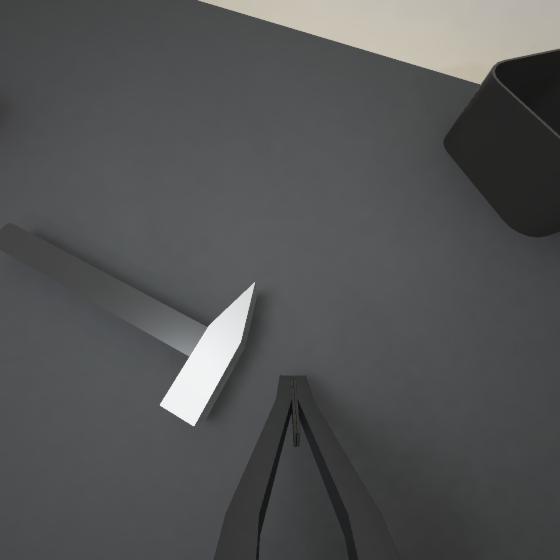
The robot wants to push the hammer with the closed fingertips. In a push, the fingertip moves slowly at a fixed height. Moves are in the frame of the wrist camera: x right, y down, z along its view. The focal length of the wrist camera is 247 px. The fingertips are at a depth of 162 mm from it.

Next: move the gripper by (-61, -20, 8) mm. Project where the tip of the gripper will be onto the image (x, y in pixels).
(202, 348)

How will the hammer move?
It slides along with almost no turn.
